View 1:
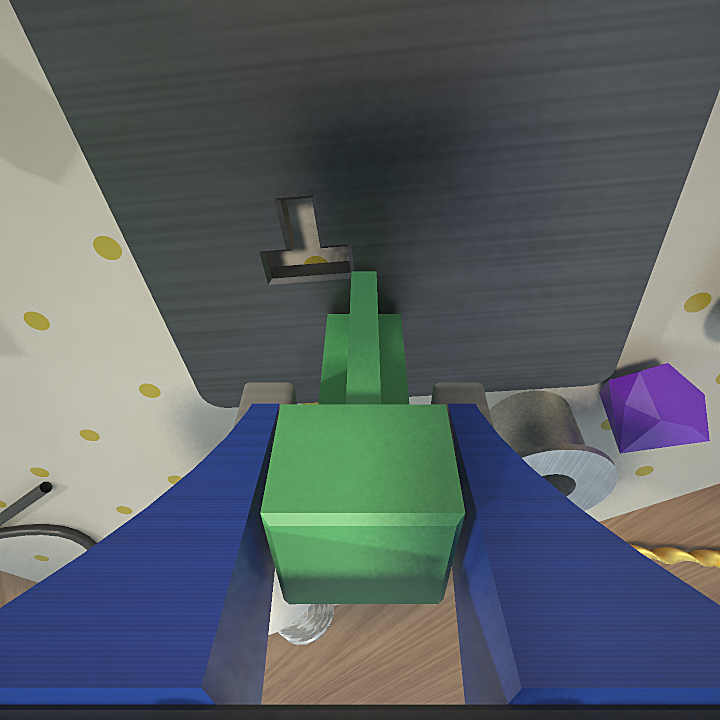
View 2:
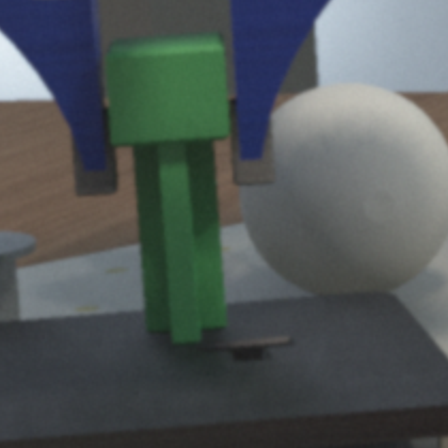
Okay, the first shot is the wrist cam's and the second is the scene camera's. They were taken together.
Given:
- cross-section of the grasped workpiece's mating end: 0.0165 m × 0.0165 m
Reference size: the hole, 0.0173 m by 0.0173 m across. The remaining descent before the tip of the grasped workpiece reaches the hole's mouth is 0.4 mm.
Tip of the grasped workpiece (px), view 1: (364, 301)
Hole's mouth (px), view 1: (303, 242)
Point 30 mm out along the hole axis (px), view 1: (285, 337)
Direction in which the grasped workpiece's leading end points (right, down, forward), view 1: [0.00, -0.66, 0.75]
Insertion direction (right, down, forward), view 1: [0.00, -0.68, 0.73]
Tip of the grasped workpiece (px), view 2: (186, 336)
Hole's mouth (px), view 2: (247, 350)
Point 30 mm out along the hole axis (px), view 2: (238, 200)
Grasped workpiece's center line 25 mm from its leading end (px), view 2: (177, 216)
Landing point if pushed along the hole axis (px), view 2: (186, 338)
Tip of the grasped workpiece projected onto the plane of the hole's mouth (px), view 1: (364, 300)

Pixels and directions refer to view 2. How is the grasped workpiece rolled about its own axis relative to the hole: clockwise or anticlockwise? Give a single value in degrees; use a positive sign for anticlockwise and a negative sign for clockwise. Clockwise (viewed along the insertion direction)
-5

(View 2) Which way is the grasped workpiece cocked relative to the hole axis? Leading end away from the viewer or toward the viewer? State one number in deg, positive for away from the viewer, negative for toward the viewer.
+2

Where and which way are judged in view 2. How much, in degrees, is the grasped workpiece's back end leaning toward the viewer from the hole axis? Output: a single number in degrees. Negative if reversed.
+2

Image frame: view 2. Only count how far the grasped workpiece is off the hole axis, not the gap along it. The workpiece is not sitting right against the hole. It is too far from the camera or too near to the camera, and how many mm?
Too far from the camera, by 14.8 mm.
